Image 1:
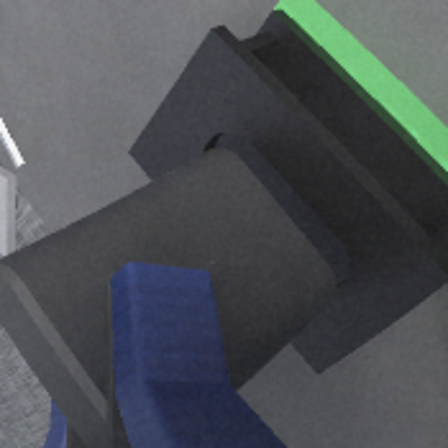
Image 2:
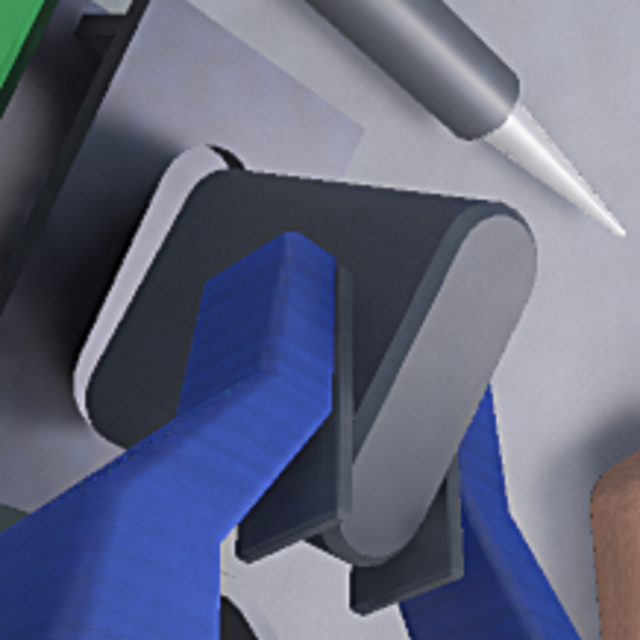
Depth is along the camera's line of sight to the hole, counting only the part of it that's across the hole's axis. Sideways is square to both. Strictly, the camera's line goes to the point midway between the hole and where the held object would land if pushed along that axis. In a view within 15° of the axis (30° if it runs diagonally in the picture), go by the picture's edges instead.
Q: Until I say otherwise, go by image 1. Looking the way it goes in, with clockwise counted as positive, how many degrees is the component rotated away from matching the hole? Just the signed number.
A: +4

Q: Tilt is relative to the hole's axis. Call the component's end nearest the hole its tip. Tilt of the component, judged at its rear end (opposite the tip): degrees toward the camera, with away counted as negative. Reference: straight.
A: -4°

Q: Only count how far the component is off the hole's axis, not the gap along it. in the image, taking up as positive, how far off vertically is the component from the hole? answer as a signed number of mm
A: -1.4 mm

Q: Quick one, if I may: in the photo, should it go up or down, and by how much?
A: Up, 1.4 mm
